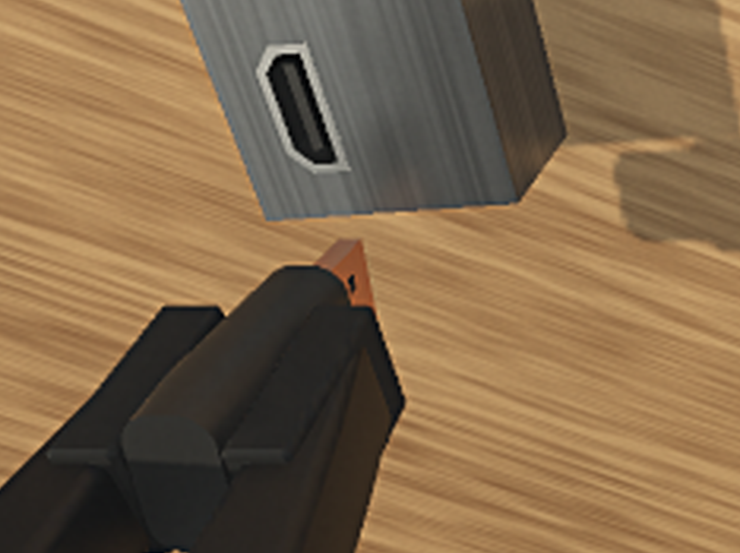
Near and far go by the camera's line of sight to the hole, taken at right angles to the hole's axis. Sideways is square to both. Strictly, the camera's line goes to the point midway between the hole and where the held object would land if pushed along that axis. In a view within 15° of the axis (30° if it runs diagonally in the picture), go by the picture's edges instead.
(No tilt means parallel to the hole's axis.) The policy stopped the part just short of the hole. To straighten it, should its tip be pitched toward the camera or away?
Its tip should be pitched toward the camera.
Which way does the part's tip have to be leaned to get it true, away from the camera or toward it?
Toward
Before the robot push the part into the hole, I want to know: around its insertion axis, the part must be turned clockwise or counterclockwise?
Counterclockwise
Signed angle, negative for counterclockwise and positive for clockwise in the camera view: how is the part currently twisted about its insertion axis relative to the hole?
5.9°
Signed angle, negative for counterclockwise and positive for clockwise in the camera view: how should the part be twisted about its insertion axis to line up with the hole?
-5.9°
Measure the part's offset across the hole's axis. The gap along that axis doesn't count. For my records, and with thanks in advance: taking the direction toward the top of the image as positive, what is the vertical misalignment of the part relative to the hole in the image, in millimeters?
-19.1 mm
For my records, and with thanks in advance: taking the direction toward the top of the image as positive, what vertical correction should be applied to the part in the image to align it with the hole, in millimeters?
+19.1 mm
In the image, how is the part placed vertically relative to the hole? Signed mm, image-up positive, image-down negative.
-19.1 mm
